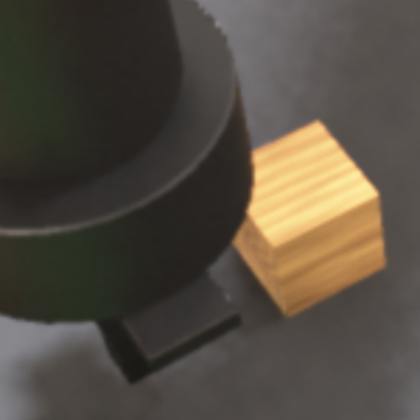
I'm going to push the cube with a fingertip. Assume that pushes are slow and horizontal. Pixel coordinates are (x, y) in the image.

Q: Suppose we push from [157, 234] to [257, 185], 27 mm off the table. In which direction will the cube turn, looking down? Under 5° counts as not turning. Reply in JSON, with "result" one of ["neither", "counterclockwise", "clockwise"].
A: {"result": "clockwise"}
